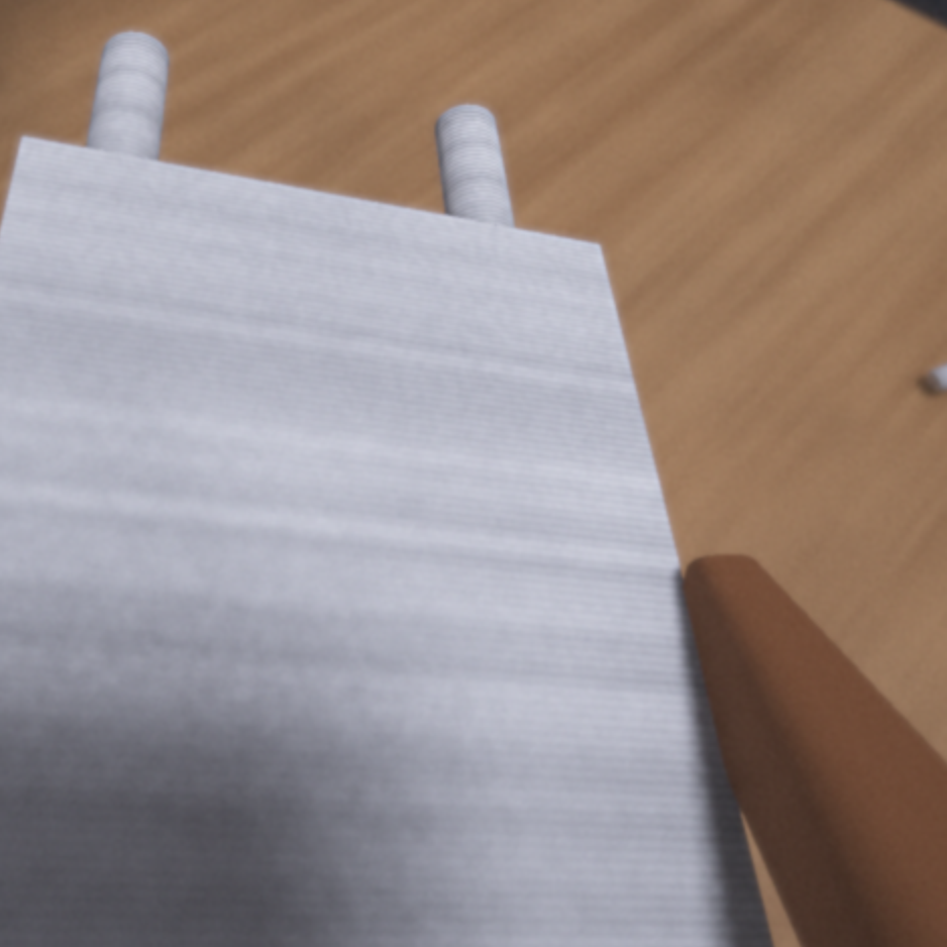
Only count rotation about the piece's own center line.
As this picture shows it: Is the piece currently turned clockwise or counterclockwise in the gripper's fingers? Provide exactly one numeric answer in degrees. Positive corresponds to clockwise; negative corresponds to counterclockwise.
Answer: 17

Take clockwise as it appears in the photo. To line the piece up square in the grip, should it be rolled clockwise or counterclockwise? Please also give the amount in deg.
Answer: 17° counterclockwise

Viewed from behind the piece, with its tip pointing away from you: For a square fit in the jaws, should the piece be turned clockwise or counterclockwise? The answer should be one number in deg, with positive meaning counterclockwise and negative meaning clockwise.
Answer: 17

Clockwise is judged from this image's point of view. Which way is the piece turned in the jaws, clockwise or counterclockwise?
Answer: Clockwise
